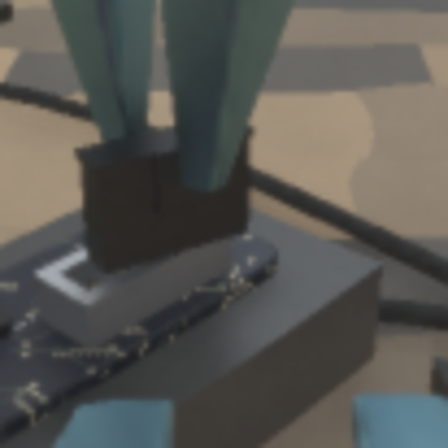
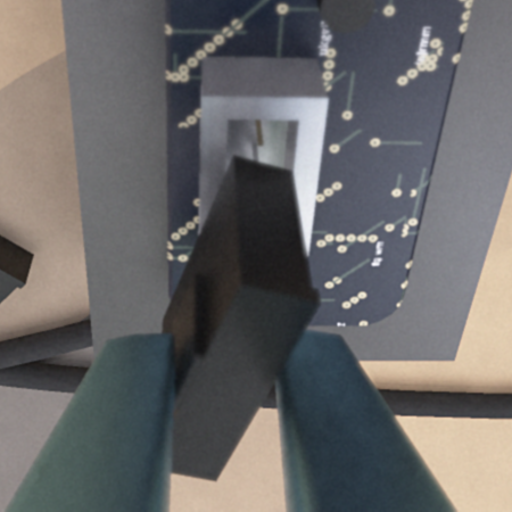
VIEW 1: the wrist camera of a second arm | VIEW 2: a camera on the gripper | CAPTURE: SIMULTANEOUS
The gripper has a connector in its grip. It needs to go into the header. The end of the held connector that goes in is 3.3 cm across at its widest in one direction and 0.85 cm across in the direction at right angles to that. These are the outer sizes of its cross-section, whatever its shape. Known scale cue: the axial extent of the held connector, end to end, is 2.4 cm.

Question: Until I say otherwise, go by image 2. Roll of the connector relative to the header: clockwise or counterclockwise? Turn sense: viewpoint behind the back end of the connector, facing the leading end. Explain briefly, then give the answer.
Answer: Across its leading end, its midline runs from (195, 242) to (251, 255)
Matched to the header, that would run from (193, 248) to (252, 249)
So it's rolled about 17° clockwise
Final answer: clockwise
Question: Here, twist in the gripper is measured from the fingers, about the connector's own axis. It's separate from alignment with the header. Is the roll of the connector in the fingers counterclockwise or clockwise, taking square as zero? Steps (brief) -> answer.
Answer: Across its leading end, its midline runs from (195, 242) to (251, 255)
Square in the fingers, that would run from (193, 249) to (252, 248)
So it's rolled about 20° clockwise
Final answer: clockwise
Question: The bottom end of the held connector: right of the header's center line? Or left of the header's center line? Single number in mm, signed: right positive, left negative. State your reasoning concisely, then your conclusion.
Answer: Leading end at (223, 248), header at (256, 219)
Gap along the axis ≈ 0.7 mm
Pushed straight in, it lands at (223, 245)
Its miss has a component of 34.6 px left
Scale that way ≈ 6.98 px/mm
Offset = 34.6 / 6.98 = 5.0 mm
Final answer: -5.0
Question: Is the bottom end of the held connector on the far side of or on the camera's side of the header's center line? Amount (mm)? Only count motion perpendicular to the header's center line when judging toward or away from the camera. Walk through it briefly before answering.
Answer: Image 2: leading end at (223, 248), header at (256, 219)
Image 1: leading end at (168, 244), header at (135, 248)
Let g be the gap along the axis, d the offset away from image 2's camera, and s the offset to the right in image 2
s ≈ -5.0 mm
In image 2 it looks 3.8 mm out along the axis: 0.66 g + 0.75 d + 0.03 s = 3.8
In image 1 it looks 6.8 mm across the axis (right is positive): 0.68 d - 0.73 s = 6.8
Solving: g = 0.7 mm, d = 4.6 mm
Final answer: far side, 4.6 mm
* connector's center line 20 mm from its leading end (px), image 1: (166, 156)
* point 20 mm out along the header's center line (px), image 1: (131, 161)
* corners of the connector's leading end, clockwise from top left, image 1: (86, 256), (227, 215), (248, 232), (104, 276)
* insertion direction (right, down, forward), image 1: [-0.01, 0.92, 0.38]
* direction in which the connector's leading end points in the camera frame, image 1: [-0.01, 0.92, 0.38]
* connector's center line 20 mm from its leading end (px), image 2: (226, 364)
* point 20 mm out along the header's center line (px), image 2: (266, 331)
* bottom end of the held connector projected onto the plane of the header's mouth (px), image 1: (168, 247)
